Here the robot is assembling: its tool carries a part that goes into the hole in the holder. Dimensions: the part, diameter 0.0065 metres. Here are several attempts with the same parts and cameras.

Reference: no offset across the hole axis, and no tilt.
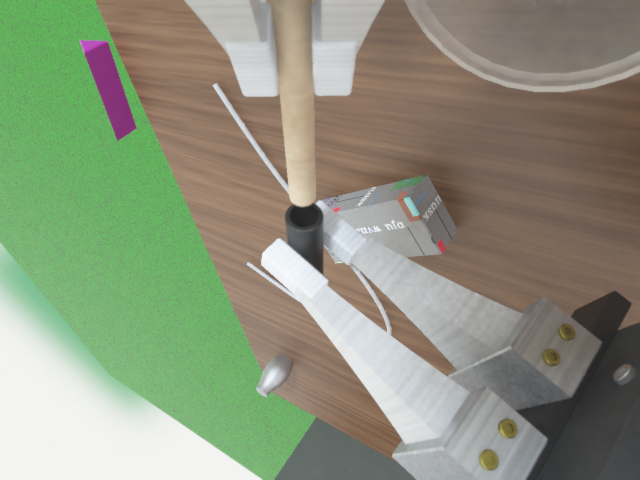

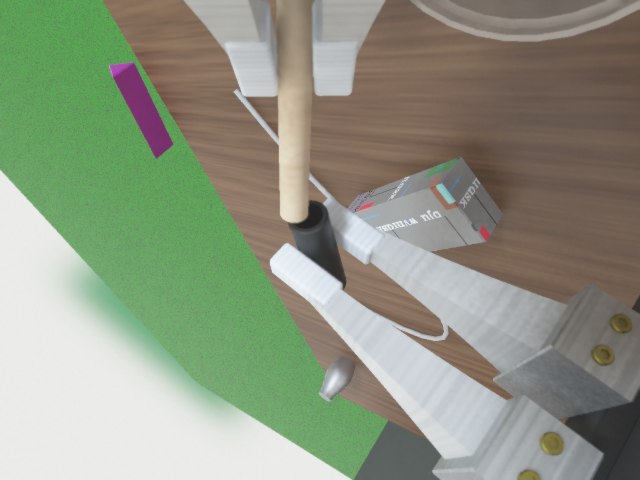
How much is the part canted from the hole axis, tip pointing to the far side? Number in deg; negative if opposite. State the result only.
-8
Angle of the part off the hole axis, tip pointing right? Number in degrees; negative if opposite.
-15
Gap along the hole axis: 2 mm

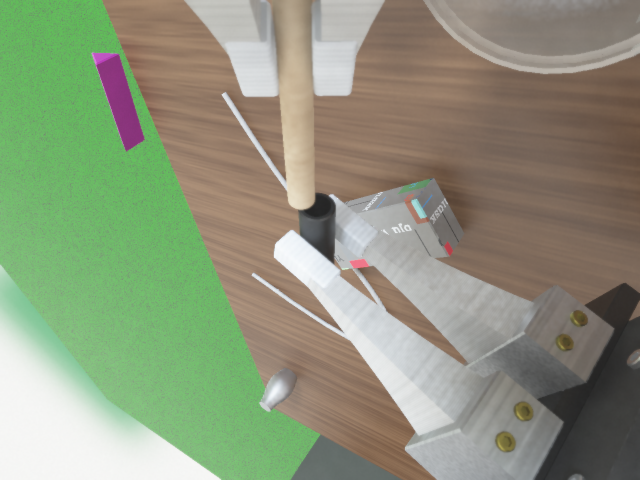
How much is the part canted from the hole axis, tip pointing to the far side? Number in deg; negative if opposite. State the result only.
1
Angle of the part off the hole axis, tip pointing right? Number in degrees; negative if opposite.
0
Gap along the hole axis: 8 mm

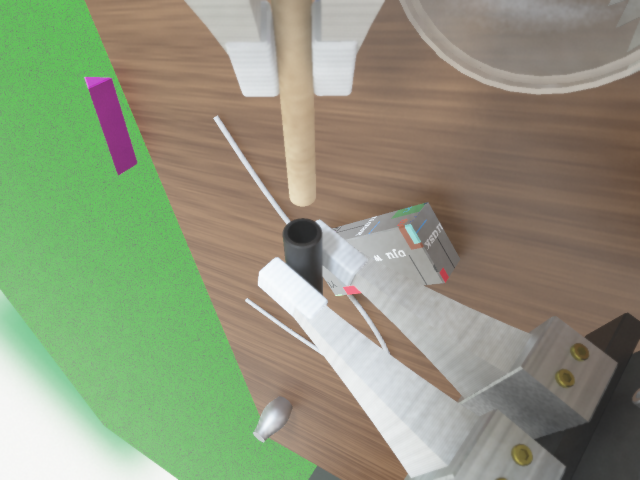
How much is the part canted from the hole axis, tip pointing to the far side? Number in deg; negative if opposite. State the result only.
5
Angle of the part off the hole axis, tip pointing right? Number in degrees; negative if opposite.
0
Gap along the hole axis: 8 mm

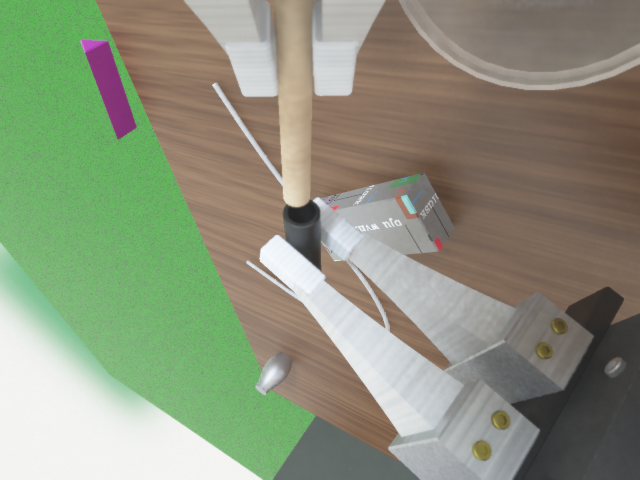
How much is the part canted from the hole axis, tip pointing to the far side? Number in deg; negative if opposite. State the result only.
0
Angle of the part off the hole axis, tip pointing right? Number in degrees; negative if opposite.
-2
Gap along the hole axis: 9 mm

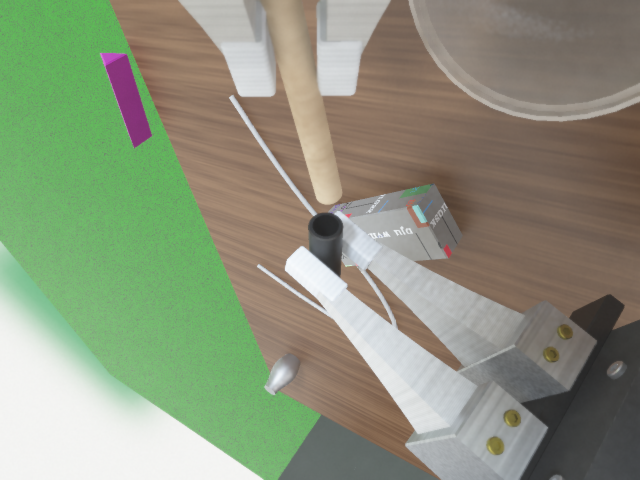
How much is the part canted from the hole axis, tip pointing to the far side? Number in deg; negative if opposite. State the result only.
1
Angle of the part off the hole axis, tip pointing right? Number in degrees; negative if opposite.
9
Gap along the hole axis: 20 mm

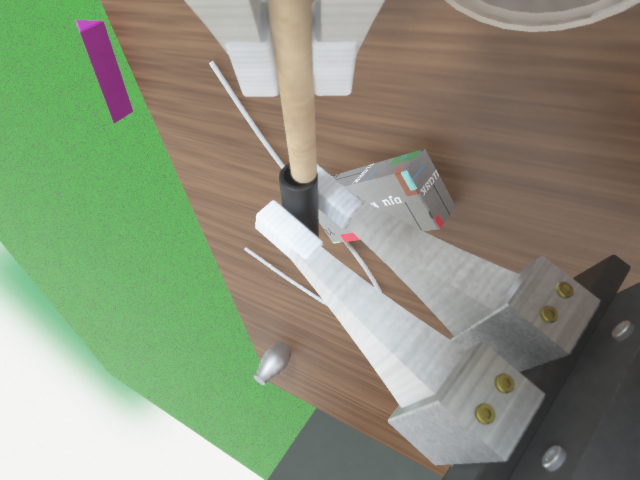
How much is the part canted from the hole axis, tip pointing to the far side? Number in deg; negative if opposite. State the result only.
14
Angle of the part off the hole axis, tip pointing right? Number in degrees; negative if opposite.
1
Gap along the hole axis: 1 mm

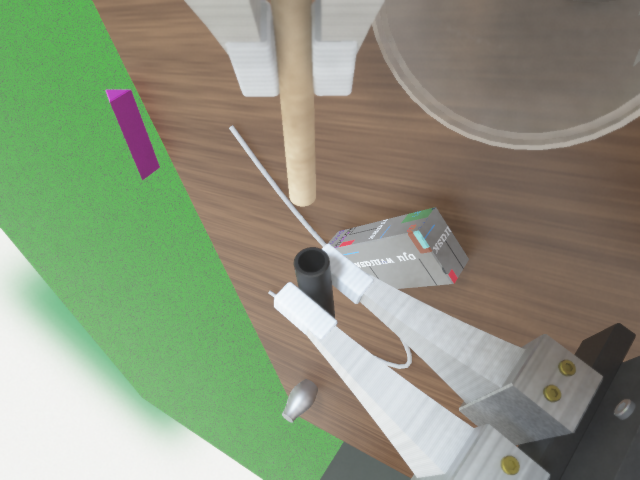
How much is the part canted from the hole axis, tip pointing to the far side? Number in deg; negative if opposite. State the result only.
2
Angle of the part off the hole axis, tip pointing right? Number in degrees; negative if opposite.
-3
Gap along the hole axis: 22 mm
